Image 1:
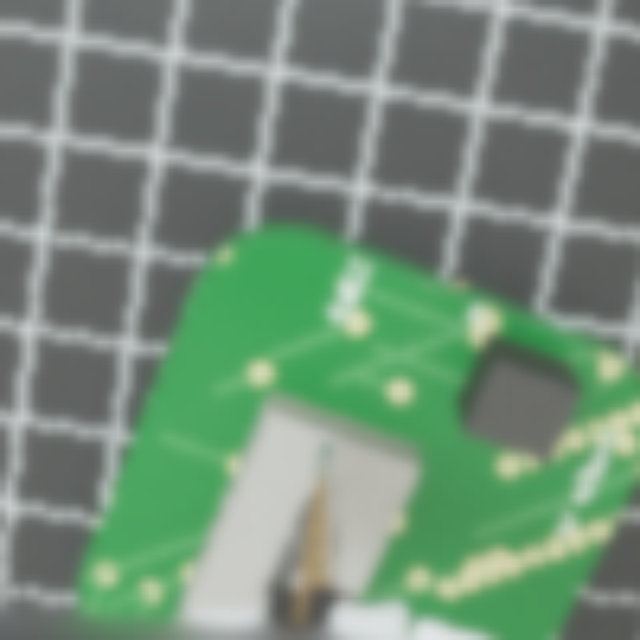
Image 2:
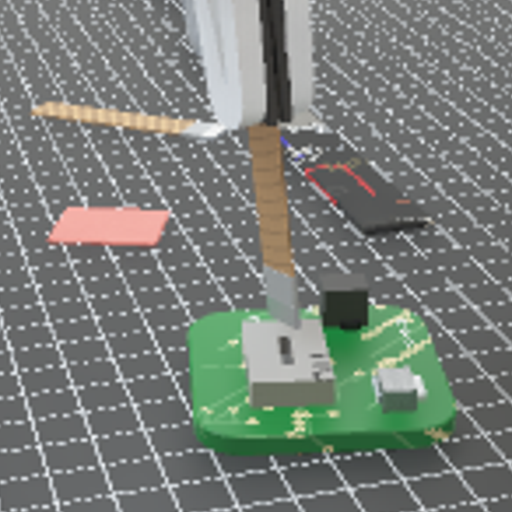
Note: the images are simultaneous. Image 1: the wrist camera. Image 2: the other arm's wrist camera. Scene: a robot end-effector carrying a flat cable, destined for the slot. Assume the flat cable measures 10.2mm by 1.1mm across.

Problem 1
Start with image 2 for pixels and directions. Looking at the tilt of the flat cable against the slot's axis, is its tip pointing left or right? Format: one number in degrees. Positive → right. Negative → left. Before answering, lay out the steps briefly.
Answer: Tip at (284, 321)
30 mm back along its center line: (267, 161)
If it were straight, that would be at (285, 165)
The difference has a component of 19.0 px left
At about 5.78 px/mm, that's 19.0 / 5.78 = 3.3 mm
Its rear end leans asin(3.3 / 30) = 6° that way, so its tip points right
Answer: 6
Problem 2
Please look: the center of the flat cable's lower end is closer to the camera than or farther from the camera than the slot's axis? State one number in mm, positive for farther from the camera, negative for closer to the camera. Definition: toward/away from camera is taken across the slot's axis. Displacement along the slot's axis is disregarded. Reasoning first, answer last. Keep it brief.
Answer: Image 2: tip at (284, 321), slot at (286, 349)
Image 1: tip at (329, 495), slot at (296, 549)
Let g be the gap along the axis, d the offset away from image 2's camera, and s the offset to the right in image 2
s ≈ -0.3 mm
In image 2 it looks 5.1 mm out along the axis: 0.88 g + 0.47 d = 5.1
In image 1 it looks -4.8 mm out along the axis: 0.45 g - 0.79 d + 0.41 s = -4.8
Solving: g = 2.0 mm, d = 7.1 mm
Answer: 7.1
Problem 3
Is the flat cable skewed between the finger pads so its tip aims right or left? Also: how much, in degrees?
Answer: 0 degrees
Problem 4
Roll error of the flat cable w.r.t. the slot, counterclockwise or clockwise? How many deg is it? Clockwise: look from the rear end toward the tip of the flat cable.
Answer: 26 degrees counterclockwise
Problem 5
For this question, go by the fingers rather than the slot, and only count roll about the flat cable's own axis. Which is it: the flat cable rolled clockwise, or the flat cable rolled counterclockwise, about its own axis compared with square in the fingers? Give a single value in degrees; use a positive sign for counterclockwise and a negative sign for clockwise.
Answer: 0
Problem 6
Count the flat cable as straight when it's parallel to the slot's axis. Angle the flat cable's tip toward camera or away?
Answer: away
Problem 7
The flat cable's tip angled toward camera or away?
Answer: toward
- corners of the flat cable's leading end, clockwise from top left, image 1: (319, 442), (332, 441), (338, 548), (325, 549)
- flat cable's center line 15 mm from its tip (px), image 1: (321, 550)
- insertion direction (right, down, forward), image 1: [-0.01, -0.30, 0.95]
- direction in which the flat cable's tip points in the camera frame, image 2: [0.14, 0.89, 0.43]
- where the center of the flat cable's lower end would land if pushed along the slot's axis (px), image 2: (284, 331)
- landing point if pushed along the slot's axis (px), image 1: (328, 486)
